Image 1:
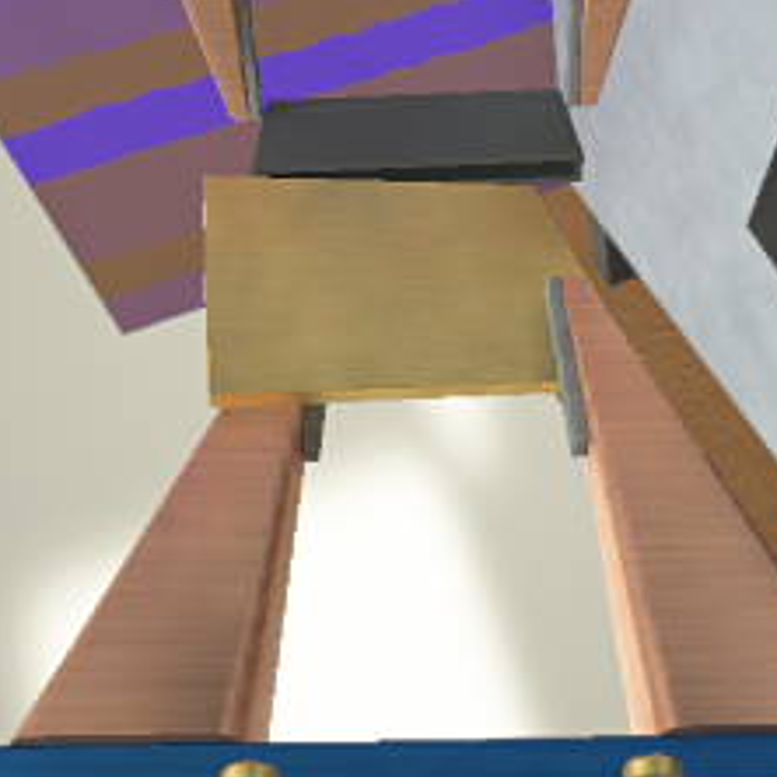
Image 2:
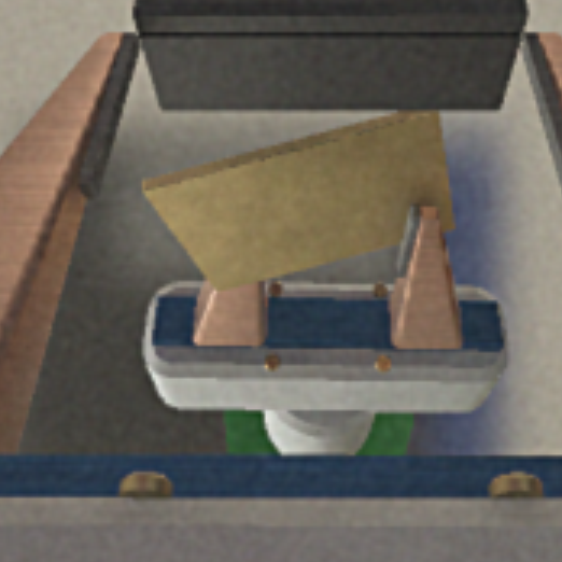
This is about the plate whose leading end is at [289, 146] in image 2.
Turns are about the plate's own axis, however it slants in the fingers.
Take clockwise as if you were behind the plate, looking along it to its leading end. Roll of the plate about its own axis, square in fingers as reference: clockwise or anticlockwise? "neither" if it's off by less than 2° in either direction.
clockwise
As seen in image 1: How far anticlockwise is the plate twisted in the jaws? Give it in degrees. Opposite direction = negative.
-11
